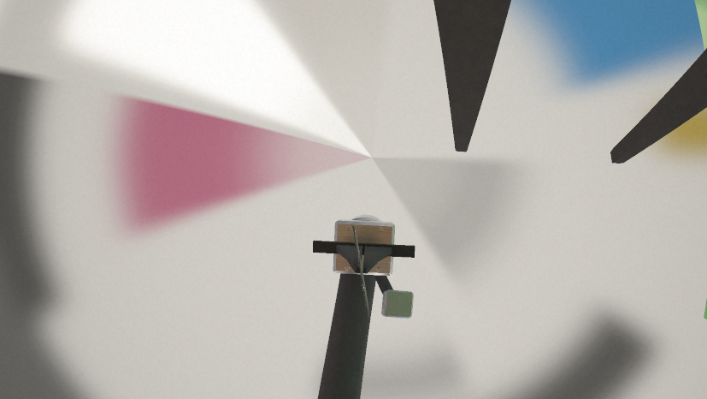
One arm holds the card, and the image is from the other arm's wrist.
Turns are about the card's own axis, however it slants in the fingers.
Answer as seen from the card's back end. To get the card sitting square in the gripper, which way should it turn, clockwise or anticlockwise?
Anticlockwise
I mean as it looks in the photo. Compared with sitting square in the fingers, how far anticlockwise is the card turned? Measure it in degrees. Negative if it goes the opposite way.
+12
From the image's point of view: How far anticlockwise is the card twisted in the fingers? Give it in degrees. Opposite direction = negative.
+12
